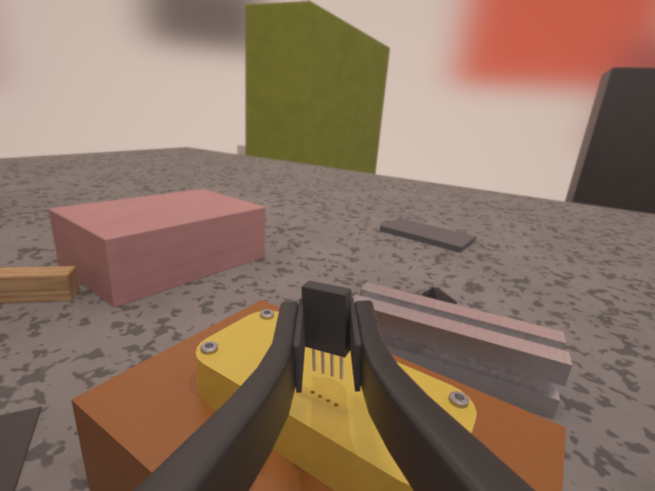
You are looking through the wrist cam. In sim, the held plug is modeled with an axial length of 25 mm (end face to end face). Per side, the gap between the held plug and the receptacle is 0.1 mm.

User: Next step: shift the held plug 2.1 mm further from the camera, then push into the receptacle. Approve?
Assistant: No. Tilt the held plug's top 5° to the right, pivoting on its bottom. Twist it 8° clockwise, as seen from its top. Then make that move, and guide it straight in.

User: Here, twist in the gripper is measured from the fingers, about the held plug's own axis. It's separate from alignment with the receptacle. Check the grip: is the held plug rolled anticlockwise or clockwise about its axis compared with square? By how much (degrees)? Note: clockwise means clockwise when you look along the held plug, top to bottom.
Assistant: clockwise, 26°
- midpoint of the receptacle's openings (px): [324, 398]
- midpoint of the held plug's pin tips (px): [327, 374]
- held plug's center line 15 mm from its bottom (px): [326, 322]
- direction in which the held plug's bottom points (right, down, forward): [0.02, 0.94, 0.34]
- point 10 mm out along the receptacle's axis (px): [326, 367]
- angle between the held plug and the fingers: 90°
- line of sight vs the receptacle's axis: 48°
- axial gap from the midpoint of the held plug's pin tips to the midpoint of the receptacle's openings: 9.6 mm
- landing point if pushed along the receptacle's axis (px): [325, 404]
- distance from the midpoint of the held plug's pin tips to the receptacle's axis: 2.1 mm
